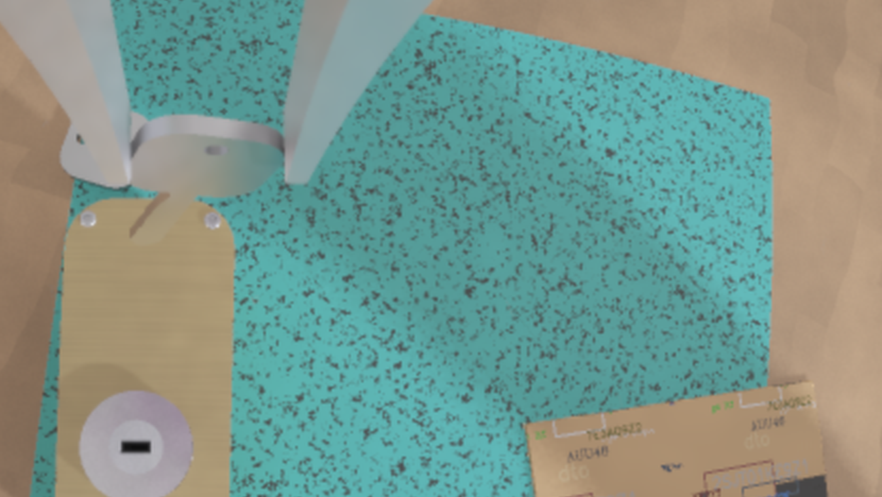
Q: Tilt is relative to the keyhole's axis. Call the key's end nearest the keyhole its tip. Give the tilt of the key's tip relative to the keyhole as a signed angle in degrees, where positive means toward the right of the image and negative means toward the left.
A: -18°

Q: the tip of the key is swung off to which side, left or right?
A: left

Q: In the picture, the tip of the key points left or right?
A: left

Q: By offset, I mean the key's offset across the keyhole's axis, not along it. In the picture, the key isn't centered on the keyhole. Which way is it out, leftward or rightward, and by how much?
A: Rightward, 2.5 mm

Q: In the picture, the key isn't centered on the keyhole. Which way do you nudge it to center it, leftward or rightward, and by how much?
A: Leftward, 2.5 mm

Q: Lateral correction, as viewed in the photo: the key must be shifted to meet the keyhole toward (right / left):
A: Left

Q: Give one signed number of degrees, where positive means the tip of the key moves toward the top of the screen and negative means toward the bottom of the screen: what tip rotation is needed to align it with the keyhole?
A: 5

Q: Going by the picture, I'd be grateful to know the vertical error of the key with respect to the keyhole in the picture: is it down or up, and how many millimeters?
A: Up, 43.1 mm

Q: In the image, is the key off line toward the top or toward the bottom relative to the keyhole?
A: Toward the top
